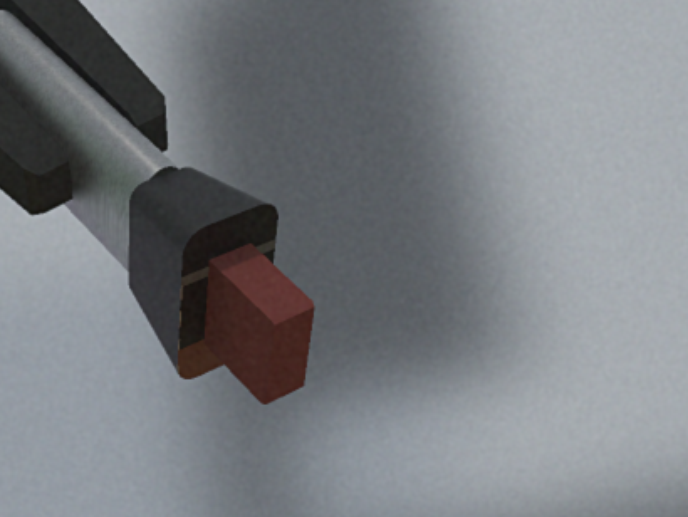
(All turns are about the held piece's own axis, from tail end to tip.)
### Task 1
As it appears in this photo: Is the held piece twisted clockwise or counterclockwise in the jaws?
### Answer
clockwise
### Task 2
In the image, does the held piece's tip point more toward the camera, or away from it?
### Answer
toward
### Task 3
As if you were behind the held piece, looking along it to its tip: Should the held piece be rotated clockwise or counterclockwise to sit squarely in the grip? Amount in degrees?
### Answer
clockwise, 8°
